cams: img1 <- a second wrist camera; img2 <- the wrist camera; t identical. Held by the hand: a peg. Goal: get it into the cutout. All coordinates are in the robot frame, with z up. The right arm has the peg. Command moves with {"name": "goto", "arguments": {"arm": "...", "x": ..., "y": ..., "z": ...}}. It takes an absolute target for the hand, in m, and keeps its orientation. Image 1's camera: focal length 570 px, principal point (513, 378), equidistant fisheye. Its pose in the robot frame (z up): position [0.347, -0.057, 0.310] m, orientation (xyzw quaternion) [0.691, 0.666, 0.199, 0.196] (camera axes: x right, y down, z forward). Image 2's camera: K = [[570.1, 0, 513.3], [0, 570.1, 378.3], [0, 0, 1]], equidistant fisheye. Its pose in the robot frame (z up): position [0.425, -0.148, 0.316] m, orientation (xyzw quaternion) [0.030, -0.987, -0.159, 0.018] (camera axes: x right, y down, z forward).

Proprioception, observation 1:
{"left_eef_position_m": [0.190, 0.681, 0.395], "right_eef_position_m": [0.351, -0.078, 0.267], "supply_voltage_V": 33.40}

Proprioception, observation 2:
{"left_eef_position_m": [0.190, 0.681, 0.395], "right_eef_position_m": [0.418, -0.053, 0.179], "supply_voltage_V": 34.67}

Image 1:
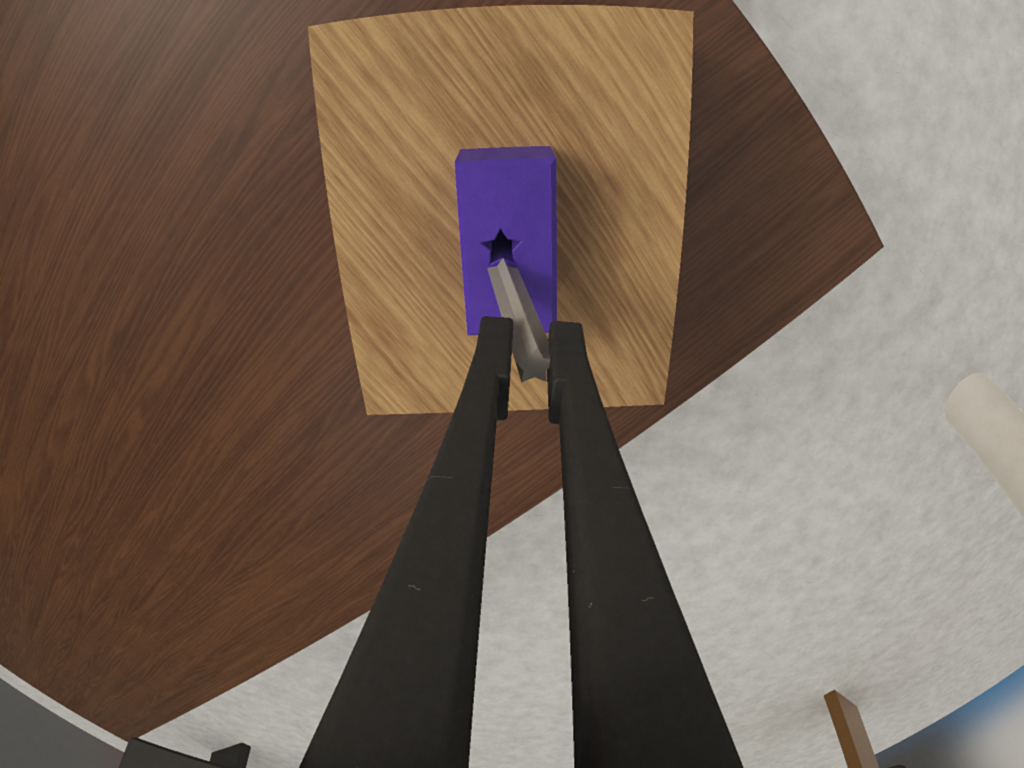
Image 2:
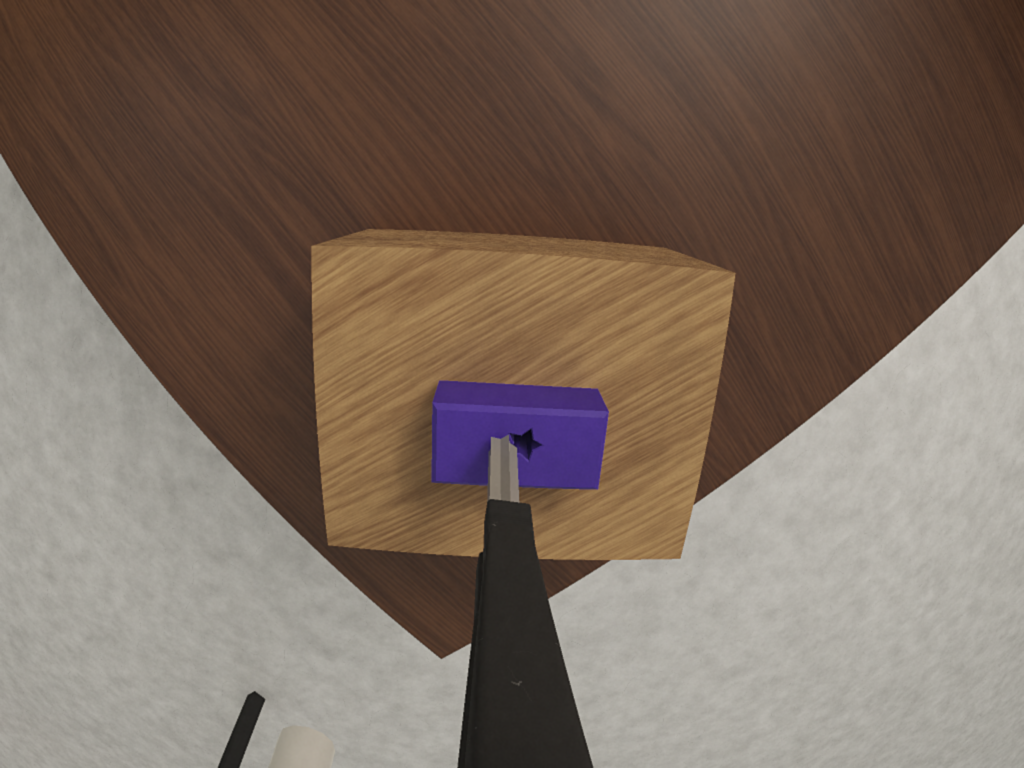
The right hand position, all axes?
[0.418, -0.053, 0.179]
